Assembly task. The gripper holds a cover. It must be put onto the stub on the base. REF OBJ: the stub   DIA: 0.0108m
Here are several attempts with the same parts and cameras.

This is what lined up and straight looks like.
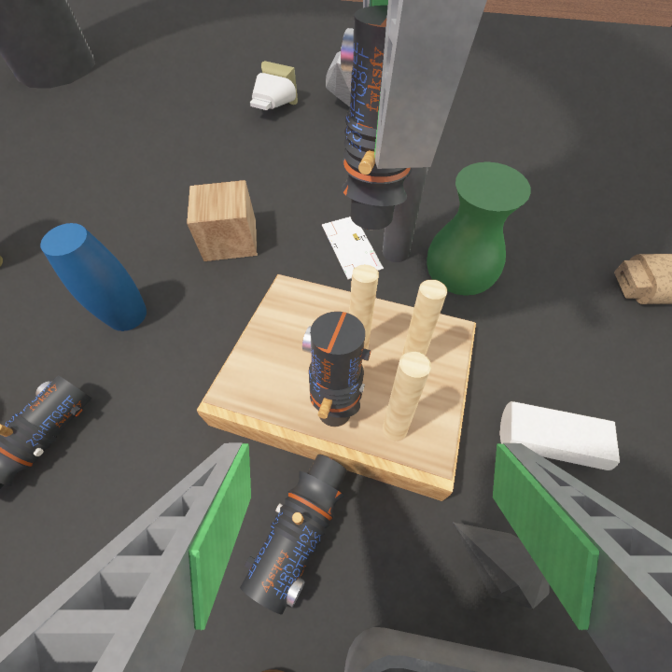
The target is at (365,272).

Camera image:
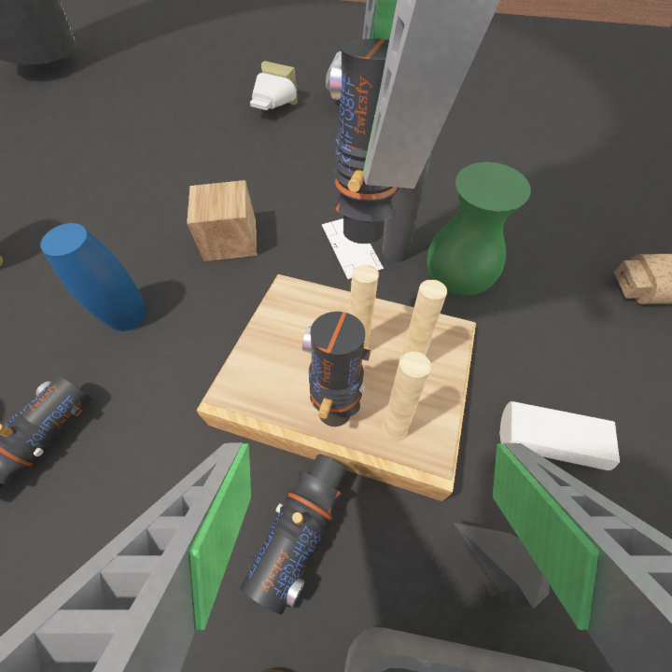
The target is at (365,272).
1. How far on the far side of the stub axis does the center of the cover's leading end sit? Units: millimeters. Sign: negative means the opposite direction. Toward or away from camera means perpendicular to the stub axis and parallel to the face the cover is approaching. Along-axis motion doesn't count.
1.6
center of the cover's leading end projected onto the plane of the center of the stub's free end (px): (359,268)

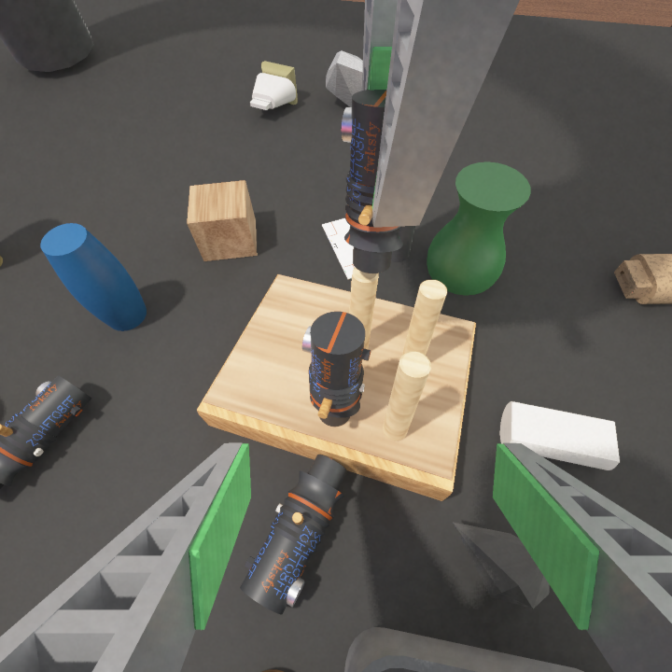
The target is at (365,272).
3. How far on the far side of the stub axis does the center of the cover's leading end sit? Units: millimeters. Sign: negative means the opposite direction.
-1.0
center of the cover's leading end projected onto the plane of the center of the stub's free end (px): (370,274)

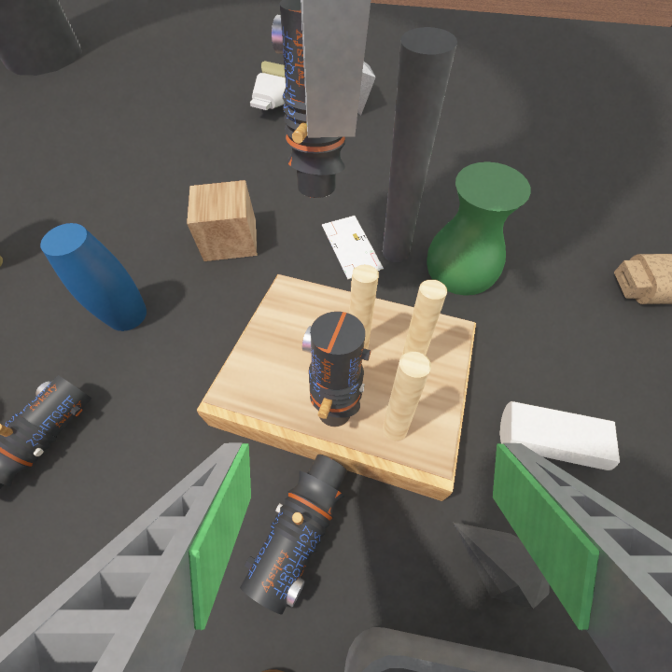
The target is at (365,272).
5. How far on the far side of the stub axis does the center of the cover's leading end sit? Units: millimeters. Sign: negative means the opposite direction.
22.7
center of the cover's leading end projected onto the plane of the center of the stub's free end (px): (317,234)

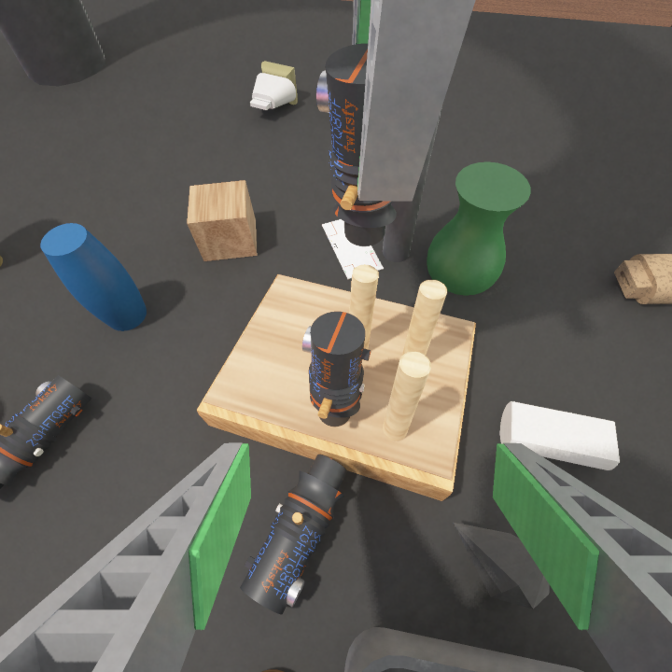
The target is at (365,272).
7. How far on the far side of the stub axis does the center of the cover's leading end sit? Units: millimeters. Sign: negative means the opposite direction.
0.4
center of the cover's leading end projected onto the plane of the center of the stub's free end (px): (361,270)

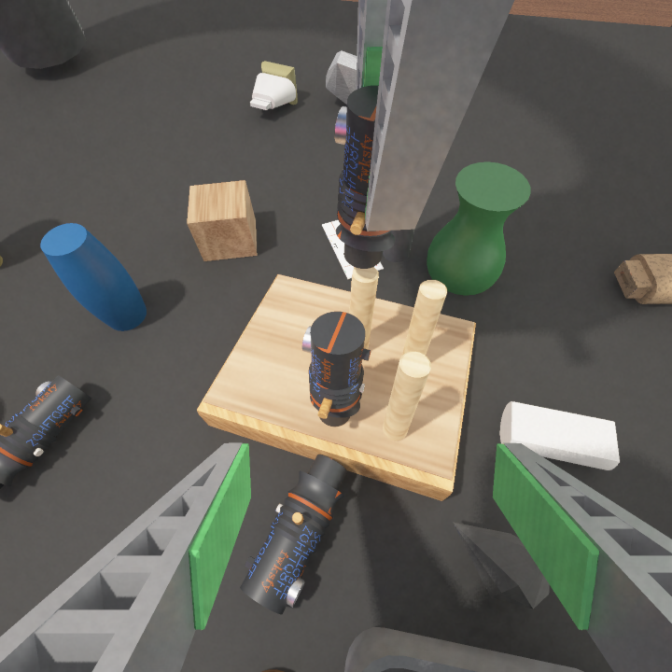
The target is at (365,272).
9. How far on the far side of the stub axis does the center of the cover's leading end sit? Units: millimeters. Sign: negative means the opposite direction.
-0.2
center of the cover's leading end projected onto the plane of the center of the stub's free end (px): (361,271)

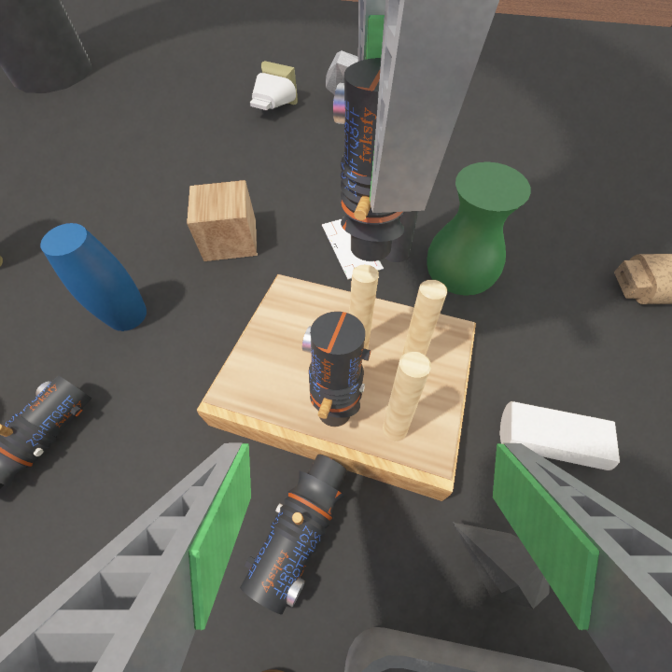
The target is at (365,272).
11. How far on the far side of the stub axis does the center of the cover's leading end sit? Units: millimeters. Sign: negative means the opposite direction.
-4.8
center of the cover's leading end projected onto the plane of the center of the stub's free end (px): (366,280)

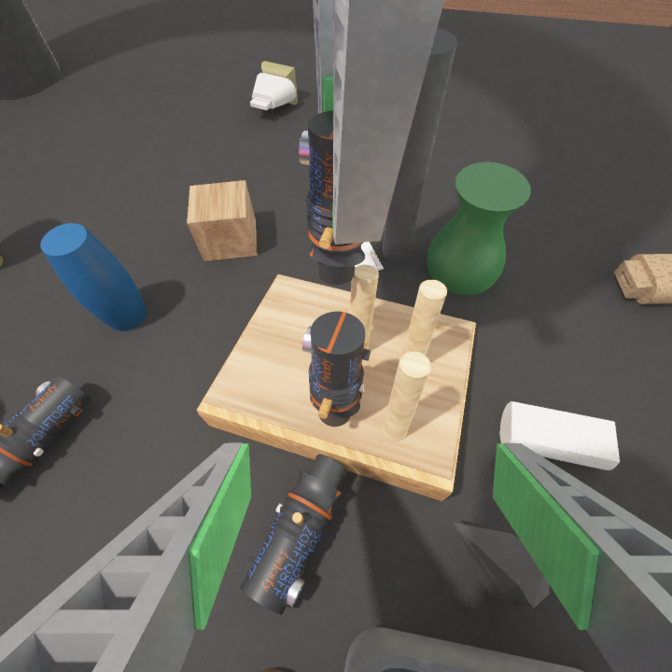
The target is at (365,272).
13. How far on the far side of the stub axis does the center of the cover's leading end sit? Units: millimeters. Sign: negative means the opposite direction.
-2.1
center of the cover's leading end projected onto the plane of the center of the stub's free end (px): (336,273)
